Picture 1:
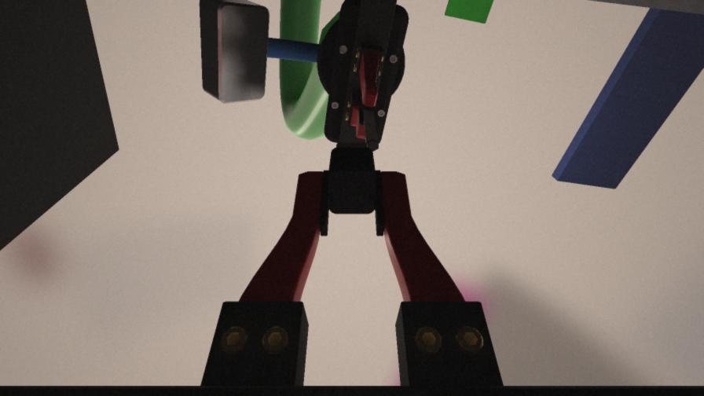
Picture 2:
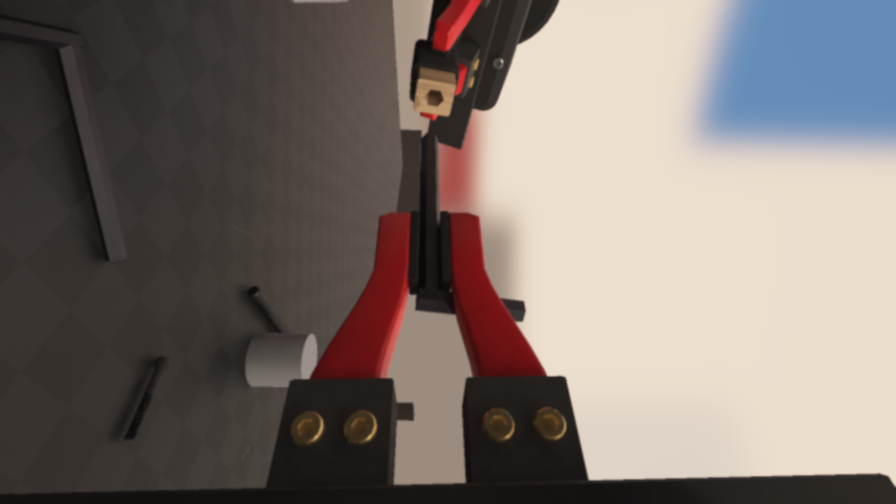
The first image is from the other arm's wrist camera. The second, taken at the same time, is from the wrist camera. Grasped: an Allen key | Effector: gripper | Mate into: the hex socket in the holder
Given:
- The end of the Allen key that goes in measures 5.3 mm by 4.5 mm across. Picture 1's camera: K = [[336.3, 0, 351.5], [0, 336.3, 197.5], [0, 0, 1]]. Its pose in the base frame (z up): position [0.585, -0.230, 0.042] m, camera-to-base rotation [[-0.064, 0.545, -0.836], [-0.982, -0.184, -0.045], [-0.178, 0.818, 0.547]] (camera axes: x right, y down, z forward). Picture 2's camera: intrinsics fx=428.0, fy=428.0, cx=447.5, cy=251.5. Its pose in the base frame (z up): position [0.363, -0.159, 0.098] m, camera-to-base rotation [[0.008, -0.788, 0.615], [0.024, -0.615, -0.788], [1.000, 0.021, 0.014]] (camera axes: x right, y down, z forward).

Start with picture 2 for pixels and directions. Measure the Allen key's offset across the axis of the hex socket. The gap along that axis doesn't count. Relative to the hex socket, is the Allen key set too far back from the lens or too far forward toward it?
Too far back from the lens, 7.5 mm.
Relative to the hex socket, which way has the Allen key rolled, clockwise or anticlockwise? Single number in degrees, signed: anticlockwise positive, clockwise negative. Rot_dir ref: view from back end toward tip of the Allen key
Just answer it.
-2
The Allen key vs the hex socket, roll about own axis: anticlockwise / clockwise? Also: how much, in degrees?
2° clockwise
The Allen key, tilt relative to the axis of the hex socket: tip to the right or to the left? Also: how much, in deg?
0°
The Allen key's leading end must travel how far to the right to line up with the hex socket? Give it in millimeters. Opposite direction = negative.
+1.5
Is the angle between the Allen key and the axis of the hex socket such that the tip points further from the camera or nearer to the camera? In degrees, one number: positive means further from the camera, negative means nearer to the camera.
0
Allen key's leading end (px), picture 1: [372, 145]
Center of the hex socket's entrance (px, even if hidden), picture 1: [352, 158]
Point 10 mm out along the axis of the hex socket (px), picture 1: [352, 146]
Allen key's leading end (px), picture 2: [429, 139]
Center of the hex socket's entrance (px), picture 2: [434, 98]
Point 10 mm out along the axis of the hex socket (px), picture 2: [434, 116]
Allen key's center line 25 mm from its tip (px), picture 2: [429, 194]
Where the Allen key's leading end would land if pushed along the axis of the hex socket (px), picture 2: [429, 120]
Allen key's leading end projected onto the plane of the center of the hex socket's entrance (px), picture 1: [374, 157]
